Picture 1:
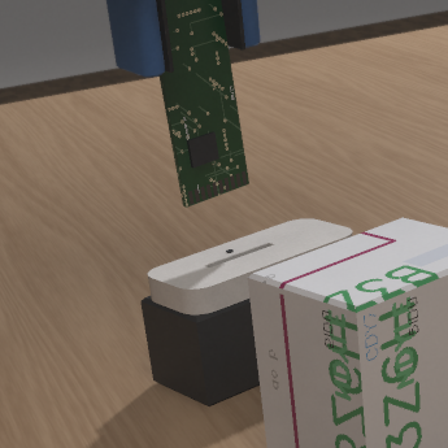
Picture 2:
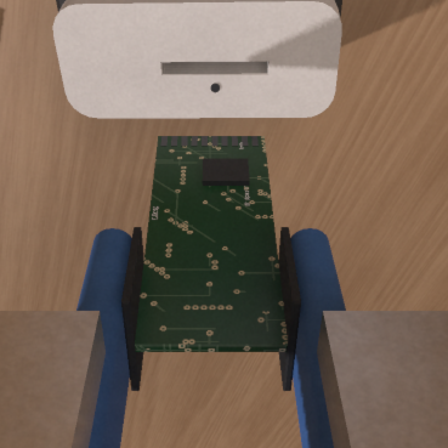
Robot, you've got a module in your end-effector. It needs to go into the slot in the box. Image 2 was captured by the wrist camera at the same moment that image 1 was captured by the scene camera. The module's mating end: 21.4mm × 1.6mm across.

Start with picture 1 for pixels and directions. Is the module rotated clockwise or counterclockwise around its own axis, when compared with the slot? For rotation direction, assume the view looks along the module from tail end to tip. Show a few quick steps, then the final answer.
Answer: Across its tip, its midline runs from [184, 207] to [247, 183]
Matched to the slot, that would run from [185, 207] to [247, 183]
So it's rolled about 2° clockwise
Answer: clockwise

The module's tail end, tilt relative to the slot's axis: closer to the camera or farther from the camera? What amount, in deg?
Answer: 2° closer

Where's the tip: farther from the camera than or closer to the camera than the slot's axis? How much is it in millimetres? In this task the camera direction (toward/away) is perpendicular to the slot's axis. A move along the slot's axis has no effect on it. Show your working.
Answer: Picture 1: tip at [216, 195], slot at [239, 254]
Picture 2: tip at [211, 138], slot at [214, 68]
Let g be the gap along the axis, d the offset away from picture 1's camera, and s the offset to the right in picture 1
s ≈ -4.2 mm
In picture 1 it looks 16.6 mm out along the axis: 0.95 g + 0.31 d = 16.6
In picture 2 it looks 13.5 mm out along the axis: 0.44 g + 0.8 d - 0.42 s = 13.5
Solving: g = 15.5 mm, d = 6.2 mm
Answer: 6.2 mm farther
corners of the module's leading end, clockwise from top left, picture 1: [183, 206], [246, 183], [249, 184], [186, 207]
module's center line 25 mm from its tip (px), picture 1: [201, 103]
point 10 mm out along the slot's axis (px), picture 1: [235, 219]
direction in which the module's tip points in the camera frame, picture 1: [0.15, 0.85, 0.51]
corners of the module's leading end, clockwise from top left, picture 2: [158, 135], [264, 135], [263, 142], [158, 142]
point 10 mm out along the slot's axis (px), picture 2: [212, 91]
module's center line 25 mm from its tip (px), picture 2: [211, 215]
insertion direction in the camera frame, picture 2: [0.05, -0.69, 0.72]
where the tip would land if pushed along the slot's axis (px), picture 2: [214, 101]
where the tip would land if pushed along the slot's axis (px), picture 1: [223, 249]
